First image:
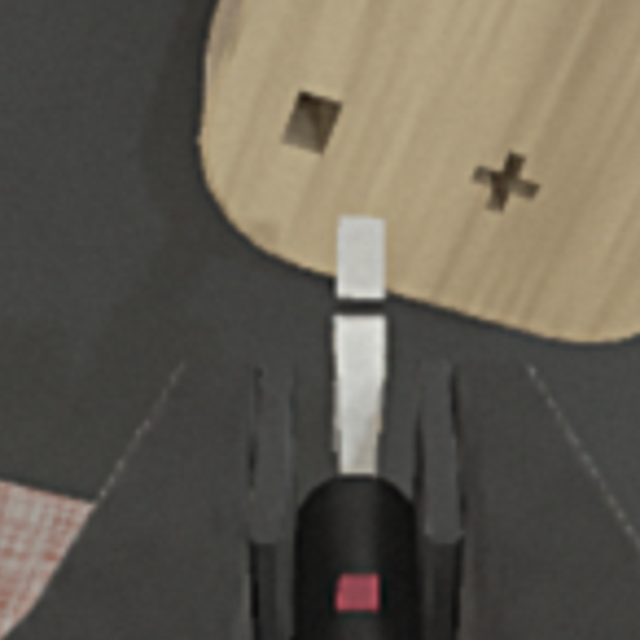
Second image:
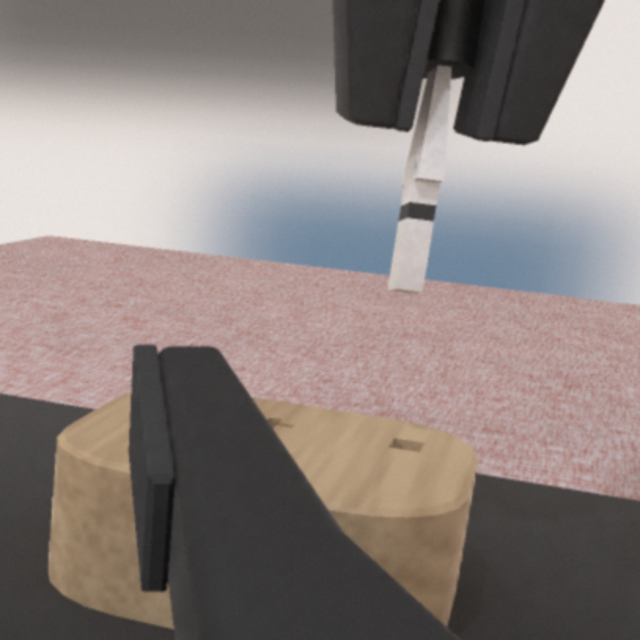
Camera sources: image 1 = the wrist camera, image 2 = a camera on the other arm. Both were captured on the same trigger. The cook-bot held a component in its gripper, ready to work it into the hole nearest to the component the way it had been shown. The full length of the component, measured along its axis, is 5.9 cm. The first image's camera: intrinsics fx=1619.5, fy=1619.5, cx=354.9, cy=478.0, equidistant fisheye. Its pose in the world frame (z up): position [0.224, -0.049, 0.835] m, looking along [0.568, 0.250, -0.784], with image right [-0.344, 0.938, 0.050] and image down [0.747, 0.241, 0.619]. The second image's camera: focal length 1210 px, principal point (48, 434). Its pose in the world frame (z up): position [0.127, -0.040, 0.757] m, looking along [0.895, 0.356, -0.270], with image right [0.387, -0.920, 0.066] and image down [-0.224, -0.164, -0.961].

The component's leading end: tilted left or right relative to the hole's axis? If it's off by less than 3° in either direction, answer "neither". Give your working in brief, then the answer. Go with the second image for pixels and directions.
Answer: Leading end at (404, 291)
30 mm back along its center line: (445, 33)
If it were straight, that would be at (443, 24)
The difference has a component of 2.5 px right
At about 9.14 px/mm, that's 2.5 / 9.14 = 0.3 mm
Its back end leans asin(0.3 / 30) = 1° that way, so its leading end points left
Answer: neither

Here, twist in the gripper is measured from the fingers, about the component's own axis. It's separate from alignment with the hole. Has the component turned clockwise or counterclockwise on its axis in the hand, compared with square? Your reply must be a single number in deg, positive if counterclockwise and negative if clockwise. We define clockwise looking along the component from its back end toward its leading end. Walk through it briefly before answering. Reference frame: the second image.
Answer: Across its leading end, its midline runs from (391, 289) to (417, 292)
Square in the fingers, that would run from (391, 289) to (417, 293)
So it's rolled about 2° clockwise
Answer: -2

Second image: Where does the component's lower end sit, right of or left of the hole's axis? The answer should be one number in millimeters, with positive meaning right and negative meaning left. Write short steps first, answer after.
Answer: Leading end at (404, 291), hole at (406, 445)
Gap along the axis ≈ 18.7 mm
Pushed straight in, it lands at (382, 442)
Its miss has a component of 24.2 px left
Scale that way ≈ 8.49 px/mm
Offset = 24.2 / 8.49 = 2.9 mm
Answer: -2.9

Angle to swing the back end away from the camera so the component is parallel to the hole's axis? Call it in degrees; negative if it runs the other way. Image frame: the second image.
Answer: -12

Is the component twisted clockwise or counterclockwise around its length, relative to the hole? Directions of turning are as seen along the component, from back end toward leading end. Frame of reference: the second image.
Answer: counterclockwise
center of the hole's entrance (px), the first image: (311, 122)
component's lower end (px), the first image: (360, 240)
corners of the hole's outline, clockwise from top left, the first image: (299, 89), (343, 103), (323, 155), (279, 142)
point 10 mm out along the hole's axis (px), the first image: (315, 181)
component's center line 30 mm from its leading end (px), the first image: (355, 585)
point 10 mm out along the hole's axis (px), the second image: (418, 365)
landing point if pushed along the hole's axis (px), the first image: (348, 124)

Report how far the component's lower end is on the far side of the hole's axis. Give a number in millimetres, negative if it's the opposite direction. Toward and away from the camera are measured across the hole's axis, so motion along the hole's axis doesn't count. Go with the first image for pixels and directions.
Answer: +0.4

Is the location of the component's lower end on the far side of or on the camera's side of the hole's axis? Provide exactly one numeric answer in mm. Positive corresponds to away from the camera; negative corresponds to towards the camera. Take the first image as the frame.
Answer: +0.4
